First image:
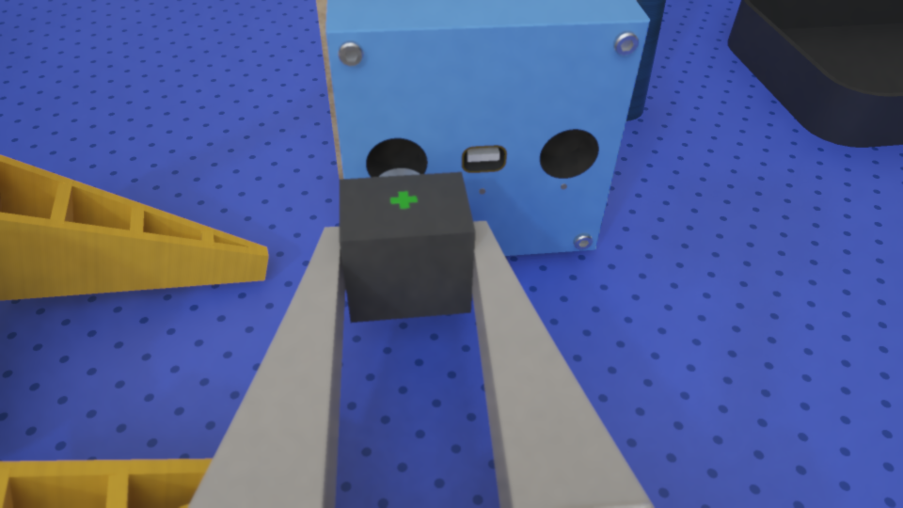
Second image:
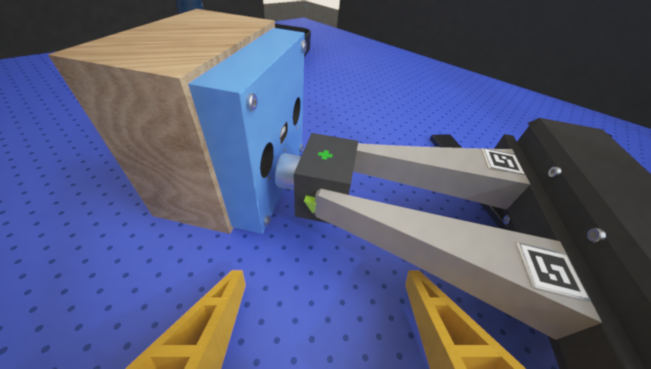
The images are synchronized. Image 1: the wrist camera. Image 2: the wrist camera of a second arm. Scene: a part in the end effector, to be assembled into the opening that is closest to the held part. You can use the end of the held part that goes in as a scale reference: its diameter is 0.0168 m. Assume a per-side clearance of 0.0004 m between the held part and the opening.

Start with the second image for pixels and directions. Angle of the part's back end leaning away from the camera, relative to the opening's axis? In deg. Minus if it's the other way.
-0.2
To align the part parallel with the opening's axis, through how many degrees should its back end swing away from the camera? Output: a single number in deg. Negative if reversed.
0.2
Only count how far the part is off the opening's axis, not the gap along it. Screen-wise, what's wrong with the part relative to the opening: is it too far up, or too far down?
It's too far down on the screen.
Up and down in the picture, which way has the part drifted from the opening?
Down
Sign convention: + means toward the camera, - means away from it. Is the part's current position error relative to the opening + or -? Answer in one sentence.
The error is -.
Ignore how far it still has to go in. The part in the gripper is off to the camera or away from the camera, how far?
Away from the camera, 3.6 mm.
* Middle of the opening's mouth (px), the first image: (396, 163)
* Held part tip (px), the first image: (400, 191)
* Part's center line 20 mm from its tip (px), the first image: (405, 238)
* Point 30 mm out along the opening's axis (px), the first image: (403, 235)
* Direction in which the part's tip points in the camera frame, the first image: [-0.12, -0.68, 0.72]
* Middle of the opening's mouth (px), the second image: (267, 160)
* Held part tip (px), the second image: (280, 170)
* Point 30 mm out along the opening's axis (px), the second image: (328, 172)
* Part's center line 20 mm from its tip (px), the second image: (320, 177)
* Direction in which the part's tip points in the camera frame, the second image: [-0.98, -0.18, 0.09]
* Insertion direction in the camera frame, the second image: [-0.98, -0.20, 0.08]
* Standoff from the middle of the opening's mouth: 6.3 mm
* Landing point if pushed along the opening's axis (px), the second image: (268, 167)
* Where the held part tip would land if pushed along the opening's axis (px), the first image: (399, 177)
